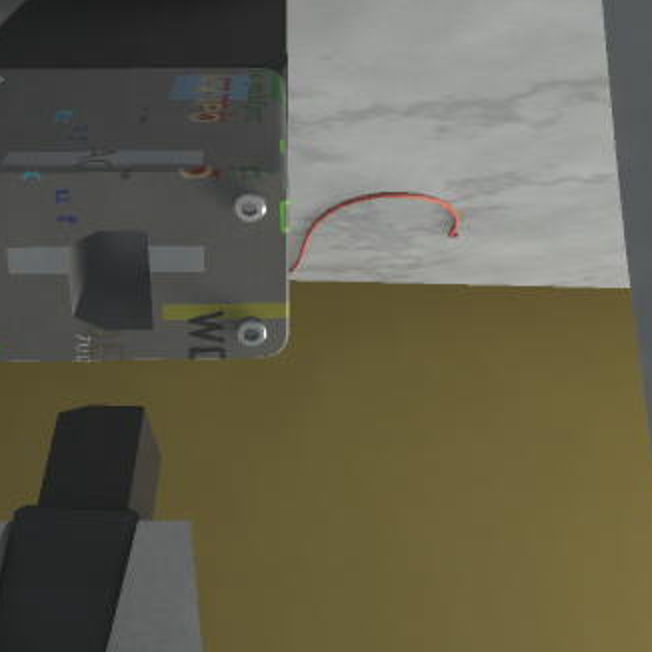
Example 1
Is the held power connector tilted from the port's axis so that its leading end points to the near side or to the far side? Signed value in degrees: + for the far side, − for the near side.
-26
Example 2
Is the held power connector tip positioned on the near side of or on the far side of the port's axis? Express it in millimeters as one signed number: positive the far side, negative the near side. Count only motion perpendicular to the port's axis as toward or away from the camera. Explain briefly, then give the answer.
Leading end at [110, 430], port at [109, 282]
Gap along the axis ≈ 17.3 mm
Pushed straight in, it lands at [131, 344]
Its miss has a component of 55.9 px to the far side
Scale that way ≈ 5.83 px/mm
Offset = 55.9 / 5.83 = 9.6 mm
So: 9.6
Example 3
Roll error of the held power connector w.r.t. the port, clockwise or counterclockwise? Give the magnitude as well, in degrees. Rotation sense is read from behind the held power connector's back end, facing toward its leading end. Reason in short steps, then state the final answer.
Across its leading end, its midline runs from [68, 429] to [153, 431]
Matched to the port, that would run from [67, 428] to [153, 431]
So it's rolled about 1° counterclockwise
So: Counterclockwise, 1°
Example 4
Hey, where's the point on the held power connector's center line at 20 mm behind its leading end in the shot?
[77, 610]
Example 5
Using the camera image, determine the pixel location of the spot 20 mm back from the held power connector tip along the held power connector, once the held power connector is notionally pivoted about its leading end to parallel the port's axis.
[77, 568]
